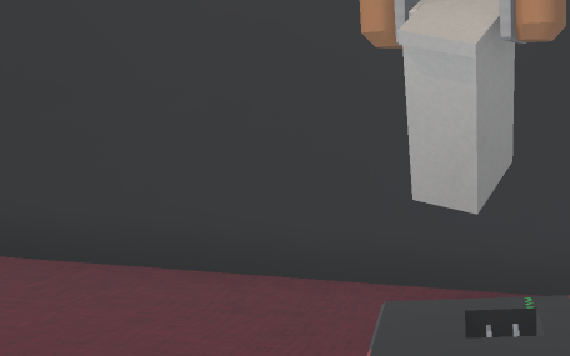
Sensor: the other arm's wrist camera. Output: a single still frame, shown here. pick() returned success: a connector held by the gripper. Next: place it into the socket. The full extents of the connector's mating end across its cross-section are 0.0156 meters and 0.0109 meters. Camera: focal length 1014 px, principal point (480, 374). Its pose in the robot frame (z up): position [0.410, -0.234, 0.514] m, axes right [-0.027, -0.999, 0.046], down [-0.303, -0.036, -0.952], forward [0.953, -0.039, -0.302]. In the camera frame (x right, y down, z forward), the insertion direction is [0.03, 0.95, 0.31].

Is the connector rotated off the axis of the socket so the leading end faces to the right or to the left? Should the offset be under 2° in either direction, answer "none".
none

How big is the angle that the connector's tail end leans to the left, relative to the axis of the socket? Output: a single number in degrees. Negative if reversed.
-1

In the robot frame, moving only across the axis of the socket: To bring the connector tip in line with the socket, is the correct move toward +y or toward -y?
-y

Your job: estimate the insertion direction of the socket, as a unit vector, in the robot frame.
[0.00, -0.08, -1.00]

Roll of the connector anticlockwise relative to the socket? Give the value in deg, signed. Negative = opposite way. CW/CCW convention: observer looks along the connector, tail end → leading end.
-23

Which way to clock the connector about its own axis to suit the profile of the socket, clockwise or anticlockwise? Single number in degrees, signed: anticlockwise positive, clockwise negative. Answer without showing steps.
23

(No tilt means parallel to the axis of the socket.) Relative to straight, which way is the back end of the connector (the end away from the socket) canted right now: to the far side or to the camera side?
Camera side

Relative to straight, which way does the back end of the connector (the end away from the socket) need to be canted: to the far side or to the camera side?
Far side

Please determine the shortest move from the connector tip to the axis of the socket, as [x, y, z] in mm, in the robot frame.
[-14.8, -5.1, 0.3]

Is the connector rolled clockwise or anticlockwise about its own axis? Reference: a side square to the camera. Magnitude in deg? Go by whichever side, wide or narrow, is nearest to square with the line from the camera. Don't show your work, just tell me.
clockwise, 23°

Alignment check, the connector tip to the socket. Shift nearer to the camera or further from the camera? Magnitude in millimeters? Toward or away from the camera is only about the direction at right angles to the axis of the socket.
nearer, 14.7 mm

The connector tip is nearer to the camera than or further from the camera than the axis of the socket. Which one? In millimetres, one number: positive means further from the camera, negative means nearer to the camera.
14.7

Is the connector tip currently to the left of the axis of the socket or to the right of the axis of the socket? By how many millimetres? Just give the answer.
left, 5.4 mm

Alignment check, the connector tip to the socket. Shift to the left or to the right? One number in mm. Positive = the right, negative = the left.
5.4
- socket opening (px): (502, 322)
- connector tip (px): (463, 181)
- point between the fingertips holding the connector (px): (463, 44)
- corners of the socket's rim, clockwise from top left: (464, 310), (536, 307), (544, 335), (465, 338)
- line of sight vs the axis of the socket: 75°
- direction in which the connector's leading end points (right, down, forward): [0.01, 0.71, 0.70]
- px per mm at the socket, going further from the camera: 1.7

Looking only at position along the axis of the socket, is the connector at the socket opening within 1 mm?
no
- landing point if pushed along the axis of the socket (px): (467, 300)
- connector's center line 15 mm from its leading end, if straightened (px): (460, 83)
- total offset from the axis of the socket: 15.7 mm
